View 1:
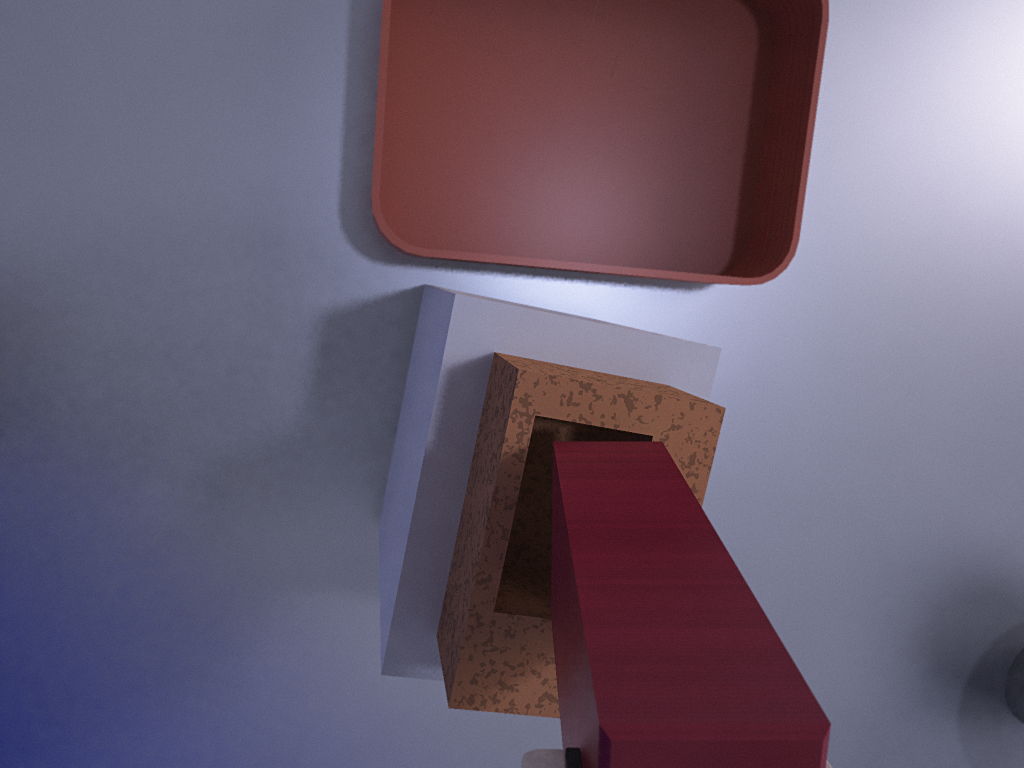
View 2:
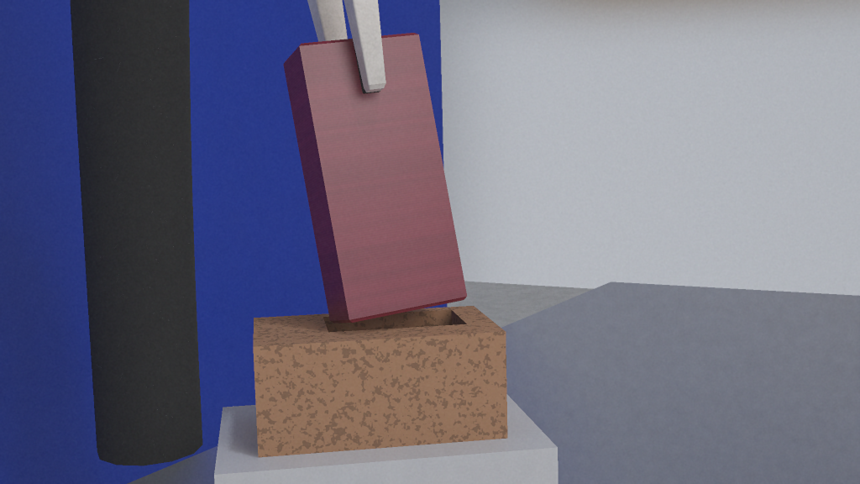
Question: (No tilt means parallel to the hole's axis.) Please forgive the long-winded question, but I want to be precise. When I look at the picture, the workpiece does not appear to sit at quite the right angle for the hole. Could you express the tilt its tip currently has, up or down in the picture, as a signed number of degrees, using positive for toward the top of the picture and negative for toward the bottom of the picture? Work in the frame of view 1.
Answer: +6°
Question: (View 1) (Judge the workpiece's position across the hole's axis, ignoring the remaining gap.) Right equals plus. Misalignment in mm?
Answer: 5.3 mm
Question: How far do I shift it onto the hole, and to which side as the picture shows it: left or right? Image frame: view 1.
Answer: 5.3 mm to the left
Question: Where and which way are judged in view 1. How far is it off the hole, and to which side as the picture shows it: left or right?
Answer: 5.3 mm to the right
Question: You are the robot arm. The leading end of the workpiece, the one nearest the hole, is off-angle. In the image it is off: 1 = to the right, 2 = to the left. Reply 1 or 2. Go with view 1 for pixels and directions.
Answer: 1
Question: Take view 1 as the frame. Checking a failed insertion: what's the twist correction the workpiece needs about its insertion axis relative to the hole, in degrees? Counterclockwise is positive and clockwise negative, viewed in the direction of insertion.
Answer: -12°
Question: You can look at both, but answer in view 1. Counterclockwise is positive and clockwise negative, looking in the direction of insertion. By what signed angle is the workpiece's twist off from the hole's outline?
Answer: +12°
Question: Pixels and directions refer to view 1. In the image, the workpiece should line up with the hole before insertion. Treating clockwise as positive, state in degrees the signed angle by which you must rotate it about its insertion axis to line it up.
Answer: +12°
